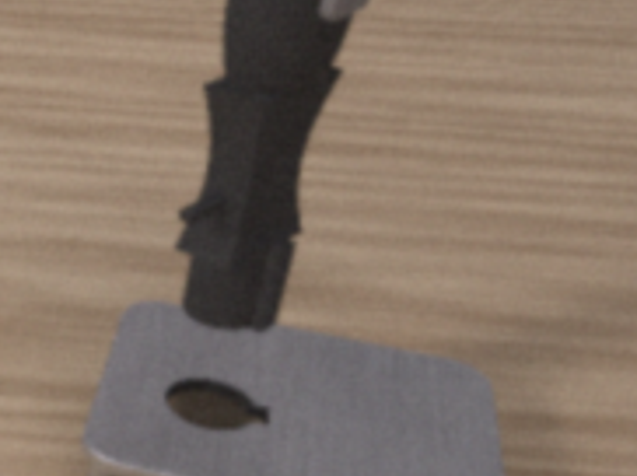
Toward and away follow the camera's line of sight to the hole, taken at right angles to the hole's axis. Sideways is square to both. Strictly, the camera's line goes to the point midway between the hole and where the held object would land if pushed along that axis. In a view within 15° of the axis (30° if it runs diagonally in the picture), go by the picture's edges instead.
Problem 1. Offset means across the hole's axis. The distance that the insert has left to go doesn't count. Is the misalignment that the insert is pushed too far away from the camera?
Yes
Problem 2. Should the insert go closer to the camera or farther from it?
Closer
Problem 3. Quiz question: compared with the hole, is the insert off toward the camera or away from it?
Away from it
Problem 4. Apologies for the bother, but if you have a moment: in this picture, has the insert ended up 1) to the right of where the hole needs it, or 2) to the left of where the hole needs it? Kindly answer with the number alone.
2
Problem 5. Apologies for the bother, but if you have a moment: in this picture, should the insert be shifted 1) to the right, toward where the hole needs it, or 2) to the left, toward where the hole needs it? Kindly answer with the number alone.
1
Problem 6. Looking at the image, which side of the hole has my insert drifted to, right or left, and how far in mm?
Left, 2.8 mm
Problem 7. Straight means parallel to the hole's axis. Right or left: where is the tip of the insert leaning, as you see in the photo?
right
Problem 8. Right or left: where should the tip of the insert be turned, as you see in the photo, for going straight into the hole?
left
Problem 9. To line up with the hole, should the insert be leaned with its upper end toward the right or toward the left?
Its upper end should be leaned toward the right.
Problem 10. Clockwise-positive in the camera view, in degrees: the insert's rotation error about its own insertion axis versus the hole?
30.4°
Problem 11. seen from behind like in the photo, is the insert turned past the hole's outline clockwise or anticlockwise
clockwise
